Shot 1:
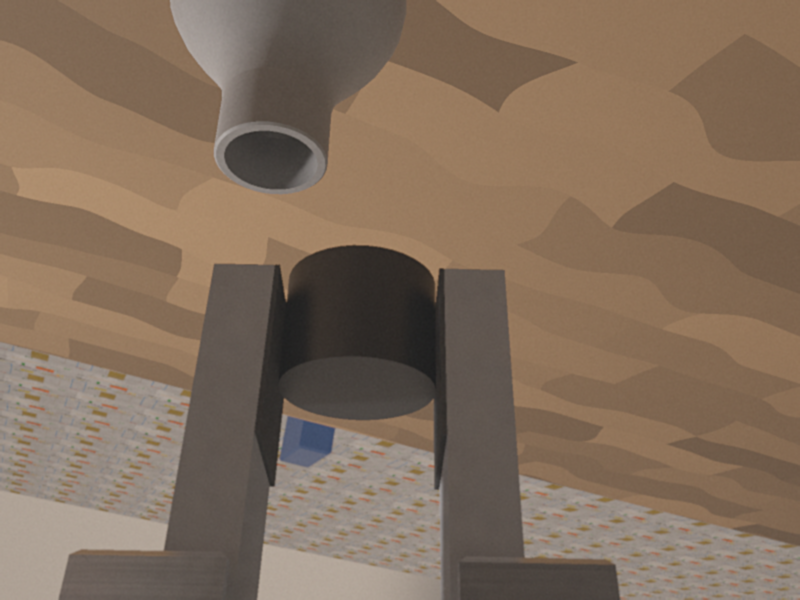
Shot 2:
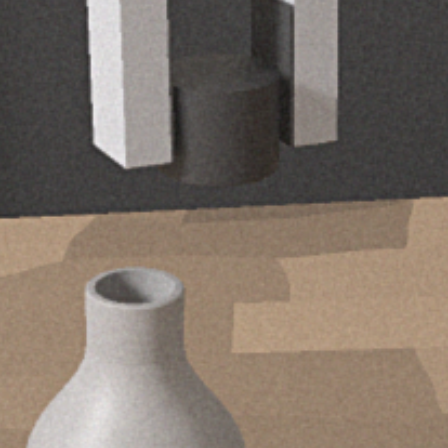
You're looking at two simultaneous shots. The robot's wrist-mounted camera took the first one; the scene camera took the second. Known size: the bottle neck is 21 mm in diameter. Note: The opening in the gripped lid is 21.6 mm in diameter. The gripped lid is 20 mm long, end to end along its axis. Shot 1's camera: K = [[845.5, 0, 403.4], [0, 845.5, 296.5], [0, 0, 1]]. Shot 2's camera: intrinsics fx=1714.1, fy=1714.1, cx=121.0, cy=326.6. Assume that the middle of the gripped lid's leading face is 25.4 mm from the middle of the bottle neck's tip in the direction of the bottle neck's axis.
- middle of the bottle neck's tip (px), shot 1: (270, 161)
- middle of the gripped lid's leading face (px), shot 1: (362, 284)
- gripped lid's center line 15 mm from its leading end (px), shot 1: (358, 362)
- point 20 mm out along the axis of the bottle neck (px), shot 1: (260, 251)
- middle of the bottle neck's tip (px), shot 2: (135, 286)
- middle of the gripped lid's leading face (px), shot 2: (217, 165)
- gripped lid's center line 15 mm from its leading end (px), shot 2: (218, 96)
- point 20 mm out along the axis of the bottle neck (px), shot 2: (134, 198)
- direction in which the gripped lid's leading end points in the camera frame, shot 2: [0.01, 0.90, 0.44]
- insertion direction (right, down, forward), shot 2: [0.01, 0.90, 0.44]
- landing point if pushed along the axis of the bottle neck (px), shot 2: (215, 276)
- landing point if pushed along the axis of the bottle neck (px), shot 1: (367, 167)
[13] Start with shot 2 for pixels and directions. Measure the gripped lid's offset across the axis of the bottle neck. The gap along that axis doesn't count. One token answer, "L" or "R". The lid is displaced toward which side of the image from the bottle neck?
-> R
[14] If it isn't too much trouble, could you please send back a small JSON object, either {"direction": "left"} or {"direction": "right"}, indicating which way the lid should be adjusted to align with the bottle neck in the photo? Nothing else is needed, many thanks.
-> {"direction": "left"}
